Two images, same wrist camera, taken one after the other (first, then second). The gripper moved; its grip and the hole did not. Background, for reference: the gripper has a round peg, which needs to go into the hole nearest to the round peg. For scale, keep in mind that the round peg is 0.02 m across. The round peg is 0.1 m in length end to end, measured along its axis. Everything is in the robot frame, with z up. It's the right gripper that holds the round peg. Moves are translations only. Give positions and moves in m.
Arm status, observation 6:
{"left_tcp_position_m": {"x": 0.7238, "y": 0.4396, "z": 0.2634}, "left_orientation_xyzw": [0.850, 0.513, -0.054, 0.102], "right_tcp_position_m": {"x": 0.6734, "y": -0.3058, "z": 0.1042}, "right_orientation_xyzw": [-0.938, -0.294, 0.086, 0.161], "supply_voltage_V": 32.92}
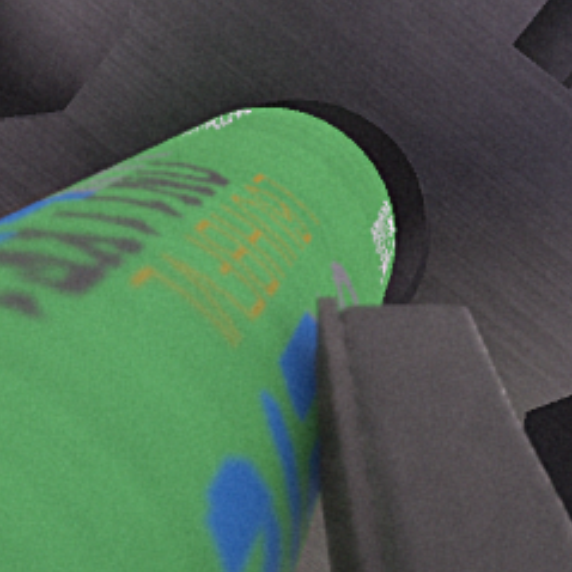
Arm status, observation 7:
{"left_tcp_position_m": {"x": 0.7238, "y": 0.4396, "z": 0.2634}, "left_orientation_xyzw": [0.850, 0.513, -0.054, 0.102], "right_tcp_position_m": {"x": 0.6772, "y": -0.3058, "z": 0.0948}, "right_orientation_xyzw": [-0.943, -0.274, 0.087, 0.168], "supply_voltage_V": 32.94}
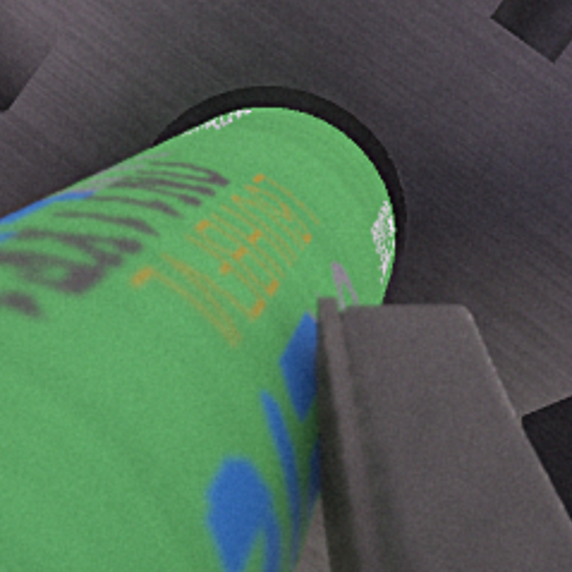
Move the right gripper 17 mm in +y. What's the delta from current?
{"x": 0.0000, "y": 0.0170, "z": 0.0000}
